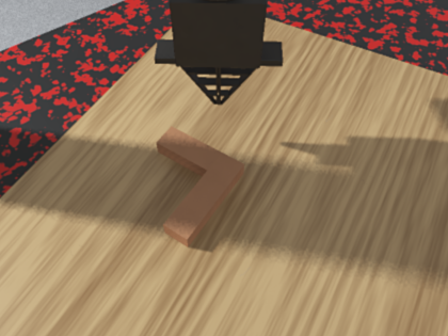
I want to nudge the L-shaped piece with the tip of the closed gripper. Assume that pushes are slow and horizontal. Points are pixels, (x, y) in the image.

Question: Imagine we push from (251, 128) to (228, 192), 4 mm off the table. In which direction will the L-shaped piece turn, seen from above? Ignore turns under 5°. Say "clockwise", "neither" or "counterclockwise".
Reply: clockwise

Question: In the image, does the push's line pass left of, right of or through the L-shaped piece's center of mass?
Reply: Right of it

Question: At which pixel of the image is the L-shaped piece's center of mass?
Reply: (198, 178)
